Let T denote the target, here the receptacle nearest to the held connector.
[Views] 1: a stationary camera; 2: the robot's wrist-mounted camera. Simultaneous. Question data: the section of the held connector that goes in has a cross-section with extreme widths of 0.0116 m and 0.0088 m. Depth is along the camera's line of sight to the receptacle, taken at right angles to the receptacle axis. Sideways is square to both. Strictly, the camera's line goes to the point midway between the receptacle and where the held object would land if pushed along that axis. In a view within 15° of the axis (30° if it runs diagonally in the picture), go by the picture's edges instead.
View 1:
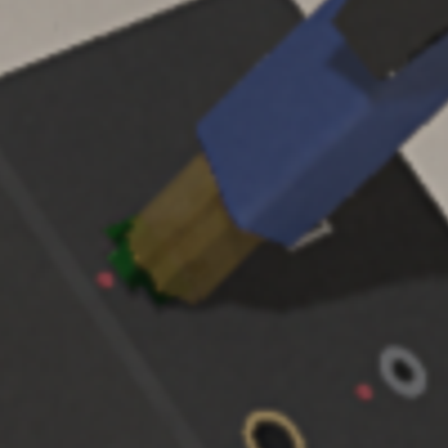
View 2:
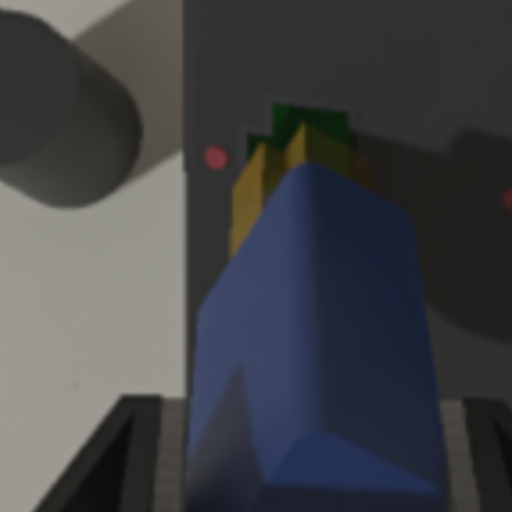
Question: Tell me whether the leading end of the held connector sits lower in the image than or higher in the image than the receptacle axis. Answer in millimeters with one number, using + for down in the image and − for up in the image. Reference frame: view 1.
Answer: 1
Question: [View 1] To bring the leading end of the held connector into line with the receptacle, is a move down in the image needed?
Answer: no
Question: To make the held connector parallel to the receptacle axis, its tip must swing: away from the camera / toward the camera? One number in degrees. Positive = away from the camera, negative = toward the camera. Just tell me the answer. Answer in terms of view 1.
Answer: 17
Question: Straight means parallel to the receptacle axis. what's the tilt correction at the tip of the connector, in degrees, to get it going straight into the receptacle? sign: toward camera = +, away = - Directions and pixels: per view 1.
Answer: -17°
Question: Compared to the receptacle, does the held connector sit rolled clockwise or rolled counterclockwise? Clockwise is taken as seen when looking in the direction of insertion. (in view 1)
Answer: clockwise
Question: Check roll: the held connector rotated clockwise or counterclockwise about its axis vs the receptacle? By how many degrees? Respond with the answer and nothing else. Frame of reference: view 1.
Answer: clockwise, 29 deg
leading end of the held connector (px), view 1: x=162, y=262
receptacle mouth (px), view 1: x=148, y=260
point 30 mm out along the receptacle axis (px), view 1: x=282, y=129
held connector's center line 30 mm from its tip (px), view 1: x=327, y=107
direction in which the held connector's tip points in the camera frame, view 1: [-0.61, 0.54, 0.58]
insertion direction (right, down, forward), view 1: [-0.46, 0.41, 0.79]
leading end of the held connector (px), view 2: x=302, y=193
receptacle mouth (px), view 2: x=309, y=168
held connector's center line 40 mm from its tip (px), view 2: x=310, y=433
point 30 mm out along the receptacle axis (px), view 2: x=203, y=341
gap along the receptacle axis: 2 mm
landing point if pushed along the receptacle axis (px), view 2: x=307, y=184
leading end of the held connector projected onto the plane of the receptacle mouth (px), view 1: x=154, y=270
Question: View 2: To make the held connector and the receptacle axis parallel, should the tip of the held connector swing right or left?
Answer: right
